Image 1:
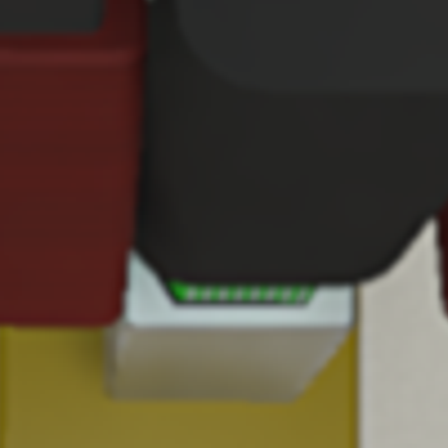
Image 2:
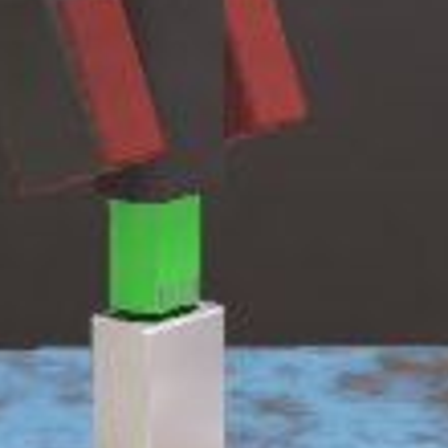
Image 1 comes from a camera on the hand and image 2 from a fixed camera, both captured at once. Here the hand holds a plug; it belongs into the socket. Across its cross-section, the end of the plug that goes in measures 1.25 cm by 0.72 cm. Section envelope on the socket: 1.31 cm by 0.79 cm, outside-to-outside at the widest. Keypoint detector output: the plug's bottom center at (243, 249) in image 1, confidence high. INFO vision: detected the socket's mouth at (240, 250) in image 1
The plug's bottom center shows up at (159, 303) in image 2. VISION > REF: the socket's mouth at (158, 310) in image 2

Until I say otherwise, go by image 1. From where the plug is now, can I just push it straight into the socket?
Yes. It's lined up and straight, so guide it straight in.
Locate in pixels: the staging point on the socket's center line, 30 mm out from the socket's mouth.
(292, 130)
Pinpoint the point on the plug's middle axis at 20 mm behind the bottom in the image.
(275, 173)
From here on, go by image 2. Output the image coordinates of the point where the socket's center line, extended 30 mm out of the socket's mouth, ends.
(157, 99)
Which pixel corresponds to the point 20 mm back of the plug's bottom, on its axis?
(159, 163)
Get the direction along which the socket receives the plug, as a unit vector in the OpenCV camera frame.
[0.02, 0.97, 0.25]
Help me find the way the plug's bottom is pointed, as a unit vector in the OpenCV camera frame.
[0.02, 0.97, 0.25]
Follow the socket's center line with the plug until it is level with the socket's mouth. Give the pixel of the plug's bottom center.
(159, 310)
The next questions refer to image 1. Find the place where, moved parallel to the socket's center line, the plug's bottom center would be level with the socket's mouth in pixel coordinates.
(241, 252)
